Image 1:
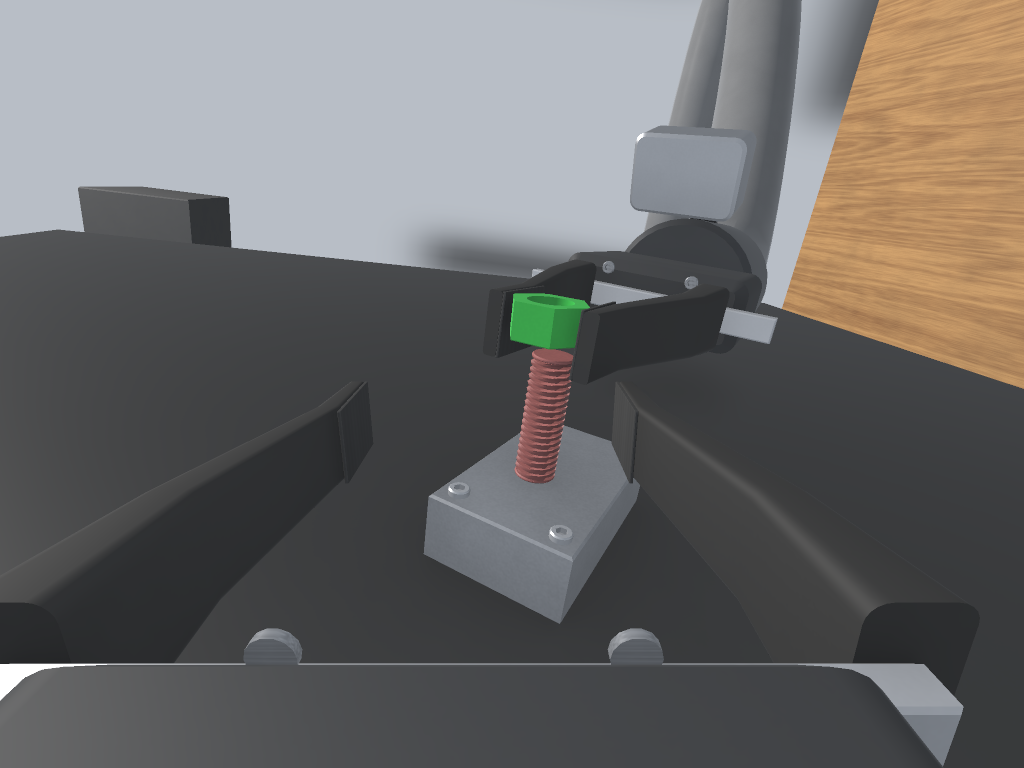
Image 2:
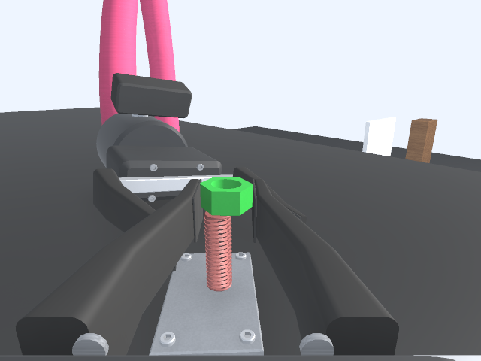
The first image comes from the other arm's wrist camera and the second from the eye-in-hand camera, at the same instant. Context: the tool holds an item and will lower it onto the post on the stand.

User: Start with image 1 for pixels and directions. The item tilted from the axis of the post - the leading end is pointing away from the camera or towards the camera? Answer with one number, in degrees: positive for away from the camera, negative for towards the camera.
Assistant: -1
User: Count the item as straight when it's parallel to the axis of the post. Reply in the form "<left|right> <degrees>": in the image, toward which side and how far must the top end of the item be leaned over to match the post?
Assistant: right 2
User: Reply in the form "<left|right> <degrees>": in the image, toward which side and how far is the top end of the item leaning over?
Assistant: left 2
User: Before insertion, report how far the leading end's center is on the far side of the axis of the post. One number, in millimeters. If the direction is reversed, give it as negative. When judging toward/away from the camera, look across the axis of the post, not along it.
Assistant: 3
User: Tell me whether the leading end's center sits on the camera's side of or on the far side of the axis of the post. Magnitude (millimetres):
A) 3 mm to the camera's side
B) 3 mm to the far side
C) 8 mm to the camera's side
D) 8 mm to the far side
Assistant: B
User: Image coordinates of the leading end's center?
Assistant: [545, 338]
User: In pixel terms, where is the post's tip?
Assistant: [554, 354]
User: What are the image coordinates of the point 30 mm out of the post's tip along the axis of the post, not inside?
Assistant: [573, 237]
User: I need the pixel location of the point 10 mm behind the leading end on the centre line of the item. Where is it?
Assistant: [550, 301]
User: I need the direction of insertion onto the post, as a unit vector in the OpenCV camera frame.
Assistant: [-0.13, 0.93, 0.34]
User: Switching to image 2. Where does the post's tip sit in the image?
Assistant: [217, 212]
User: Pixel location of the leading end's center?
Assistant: [226, 206]
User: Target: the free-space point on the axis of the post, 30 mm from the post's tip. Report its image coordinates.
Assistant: [216, 143]
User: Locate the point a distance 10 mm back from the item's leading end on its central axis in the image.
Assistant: [226, 184]
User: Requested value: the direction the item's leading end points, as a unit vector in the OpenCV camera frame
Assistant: [-0.03, 0.95, 0.30]
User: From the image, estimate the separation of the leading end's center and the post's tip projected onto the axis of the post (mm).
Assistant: 3 mm
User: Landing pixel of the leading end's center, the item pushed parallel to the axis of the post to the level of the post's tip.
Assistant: [226, 213]
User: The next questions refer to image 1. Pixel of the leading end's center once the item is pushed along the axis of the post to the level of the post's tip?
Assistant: [544, 350]
